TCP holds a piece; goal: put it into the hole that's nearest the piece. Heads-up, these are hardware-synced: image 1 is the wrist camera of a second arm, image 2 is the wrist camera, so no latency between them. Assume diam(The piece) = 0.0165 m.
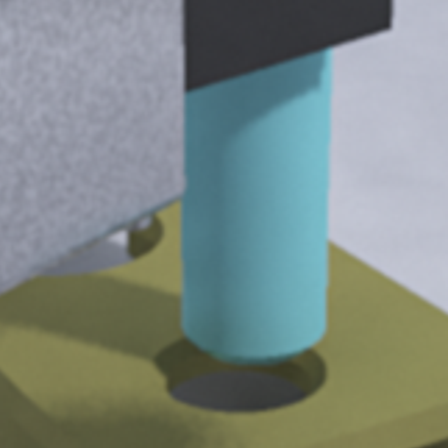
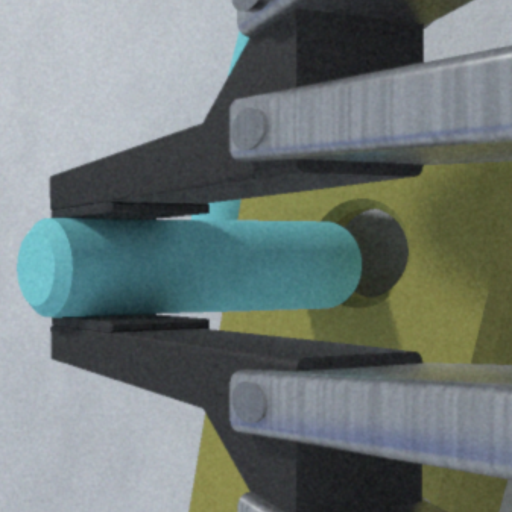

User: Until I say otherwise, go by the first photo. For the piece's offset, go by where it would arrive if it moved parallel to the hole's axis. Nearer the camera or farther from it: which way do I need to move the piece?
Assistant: Nearer the camera.
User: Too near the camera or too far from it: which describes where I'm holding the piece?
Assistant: Too far from it.
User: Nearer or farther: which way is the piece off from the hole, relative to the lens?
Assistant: Farther
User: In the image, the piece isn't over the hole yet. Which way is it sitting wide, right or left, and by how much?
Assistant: Right, 1.7 mm
